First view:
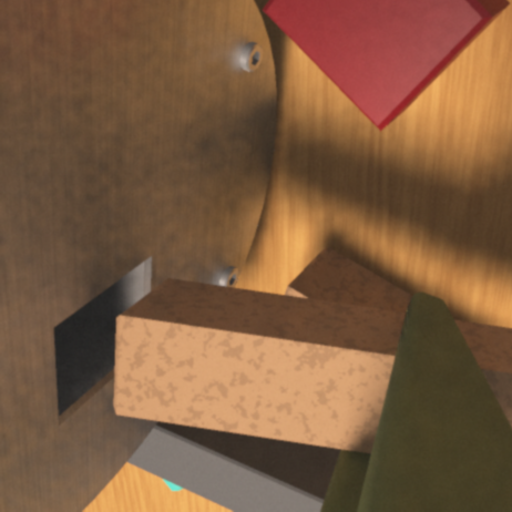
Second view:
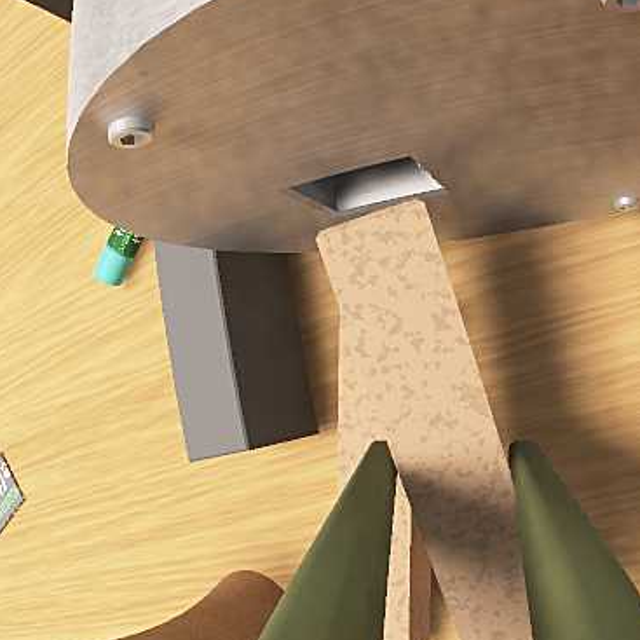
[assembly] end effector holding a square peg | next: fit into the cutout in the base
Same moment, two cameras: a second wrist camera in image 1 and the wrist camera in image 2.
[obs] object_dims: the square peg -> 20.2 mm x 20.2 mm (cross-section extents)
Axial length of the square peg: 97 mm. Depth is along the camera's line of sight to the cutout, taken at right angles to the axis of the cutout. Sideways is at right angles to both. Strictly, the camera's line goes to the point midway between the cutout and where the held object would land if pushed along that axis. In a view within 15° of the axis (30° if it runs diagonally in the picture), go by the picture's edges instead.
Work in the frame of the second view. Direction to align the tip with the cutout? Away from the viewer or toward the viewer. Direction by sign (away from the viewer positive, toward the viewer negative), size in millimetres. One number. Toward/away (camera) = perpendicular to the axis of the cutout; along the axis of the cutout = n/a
-3.8
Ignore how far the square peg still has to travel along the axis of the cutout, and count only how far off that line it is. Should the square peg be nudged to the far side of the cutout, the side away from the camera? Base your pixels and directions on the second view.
No
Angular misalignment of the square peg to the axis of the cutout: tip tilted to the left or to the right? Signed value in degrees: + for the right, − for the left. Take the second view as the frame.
-11.3
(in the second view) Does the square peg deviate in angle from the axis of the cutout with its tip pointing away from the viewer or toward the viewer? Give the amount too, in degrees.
toward, 10.9°
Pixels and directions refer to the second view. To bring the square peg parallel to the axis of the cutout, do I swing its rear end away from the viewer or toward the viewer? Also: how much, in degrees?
toward, 10.9°
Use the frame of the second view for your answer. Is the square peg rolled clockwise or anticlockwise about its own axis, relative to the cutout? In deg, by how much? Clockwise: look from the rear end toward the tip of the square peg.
clockwise, 16.0°
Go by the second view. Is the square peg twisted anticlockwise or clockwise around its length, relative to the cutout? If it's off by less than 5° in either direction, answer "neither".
clockwise
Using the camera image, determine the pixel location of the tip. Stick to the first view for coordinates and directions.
[138, 341]
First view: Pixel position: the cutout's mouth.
[106, 338]
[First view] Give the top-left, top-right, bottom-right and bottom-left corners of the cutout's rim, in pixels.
[58, 328], [148, 262], [145, 345], [62, 418]
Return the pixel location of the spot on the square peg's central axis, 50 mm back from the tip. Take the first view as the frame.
[384, 378]
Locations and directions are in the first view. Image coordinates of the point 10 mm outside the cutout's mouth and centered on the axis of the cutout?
[149, 358]
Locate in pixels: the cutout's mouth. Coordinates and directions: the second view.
[367, 190]
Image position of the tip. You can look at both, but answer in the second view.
[370, 217]
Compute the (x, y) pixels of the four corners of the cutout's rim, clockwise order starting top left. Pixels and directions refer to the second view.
[284, 190], [406, 158], [443, 192], [337, 216]
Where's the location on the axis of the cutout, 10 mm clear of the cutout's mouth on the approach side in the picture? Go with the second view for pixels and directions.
[374, 240]
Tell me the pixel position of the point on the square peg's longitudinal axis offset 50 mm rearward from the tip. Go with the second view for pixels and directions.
[449, 454]
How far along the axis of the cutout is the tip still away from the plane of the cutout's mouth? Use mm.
4.4 mm
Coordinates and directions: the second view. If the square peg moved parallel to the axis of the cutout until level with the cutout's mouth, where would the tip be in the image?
[367, 196]
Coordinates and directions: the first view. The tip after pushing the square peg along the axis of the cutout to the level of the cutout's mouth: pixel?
[119, 333]
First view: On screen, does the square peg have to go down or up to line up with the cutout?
Down
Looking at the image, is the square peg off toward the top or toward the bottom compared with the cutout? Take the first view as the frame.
It's off toward the top of the image.
